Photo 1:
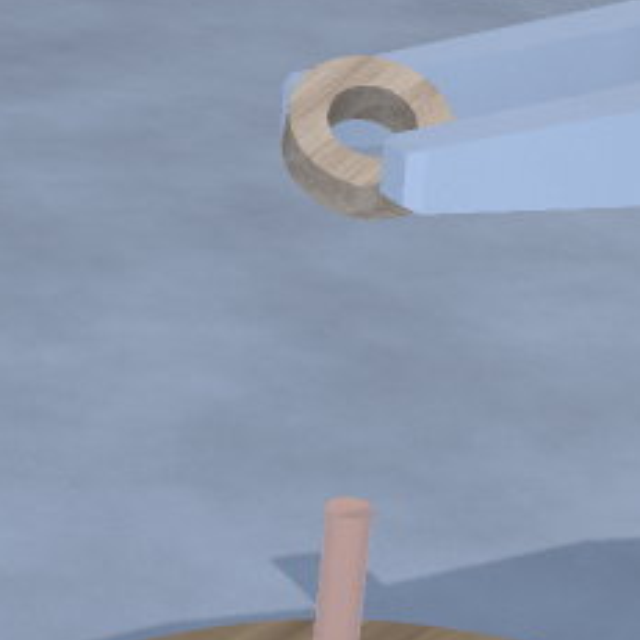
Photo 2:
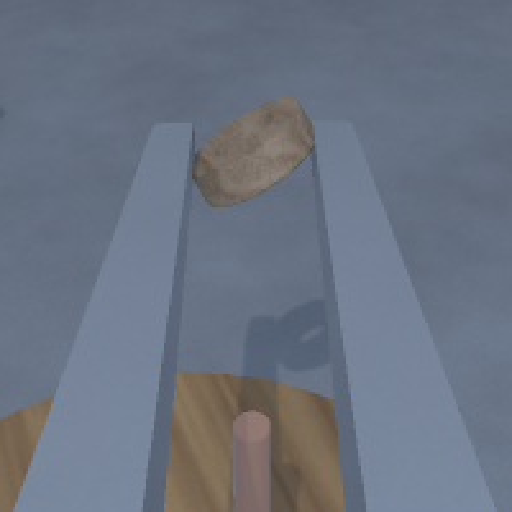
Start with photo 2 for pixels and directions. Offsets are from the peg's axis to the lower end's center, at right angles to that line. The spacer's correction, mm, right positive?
-2 mm
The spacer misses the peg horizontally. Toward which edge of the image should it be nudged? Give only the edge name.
left
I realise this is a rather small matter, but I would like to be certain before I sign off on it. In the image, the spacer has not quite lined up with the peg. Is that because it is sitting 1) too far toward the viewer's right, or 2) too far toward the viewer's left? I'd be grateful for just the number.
1
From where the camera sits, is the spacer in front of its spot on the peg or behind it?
behind
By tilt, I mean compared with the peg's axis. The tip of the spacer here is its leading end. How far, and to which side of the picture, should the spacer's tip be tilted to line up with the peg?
30° to the left
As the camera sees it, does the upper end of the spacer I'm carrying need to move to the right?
Yes
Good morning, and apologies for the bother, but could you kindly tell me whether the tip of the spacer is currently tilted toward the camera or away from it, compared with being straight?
Toward
